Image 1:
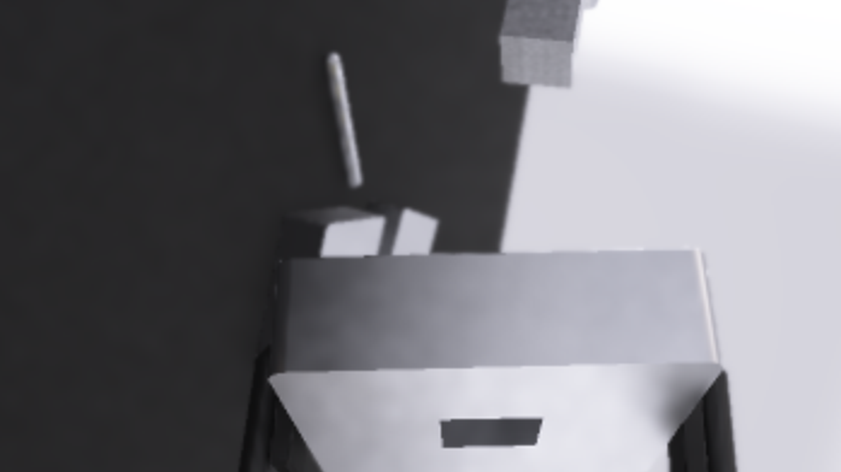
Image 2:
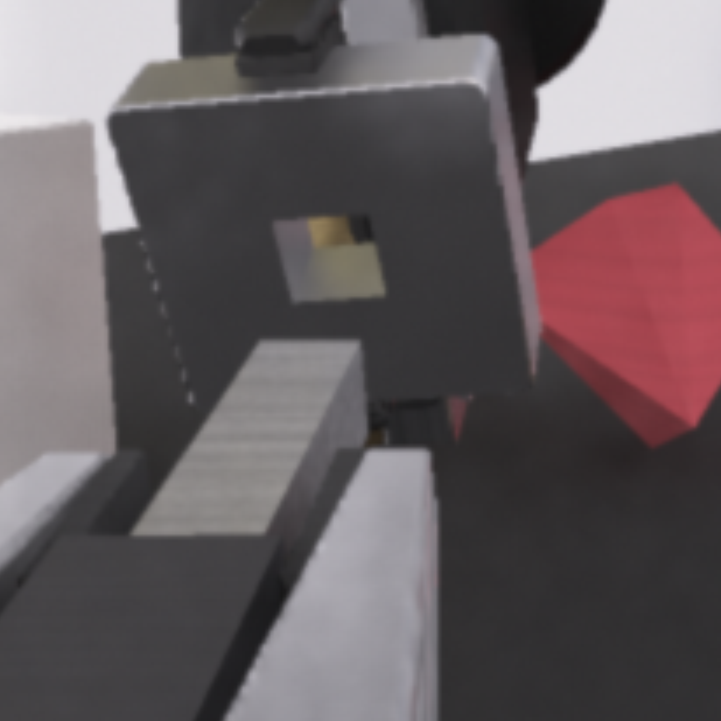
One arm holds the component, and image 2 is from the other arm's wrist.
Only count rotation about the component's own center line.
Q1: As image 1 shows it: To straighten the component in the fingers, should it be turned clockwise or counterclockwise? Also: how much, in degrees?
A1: Counterclockwise, 1 deg
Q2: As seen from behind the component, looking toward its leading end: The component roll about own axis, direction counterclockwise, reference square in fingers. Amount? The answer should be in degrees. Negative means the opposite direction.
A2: -1
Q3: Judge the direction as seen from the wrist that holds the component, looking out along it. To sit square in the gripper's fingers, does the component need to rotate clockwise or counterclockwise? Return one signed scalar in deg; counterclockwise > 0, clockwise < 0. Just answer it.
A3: 1
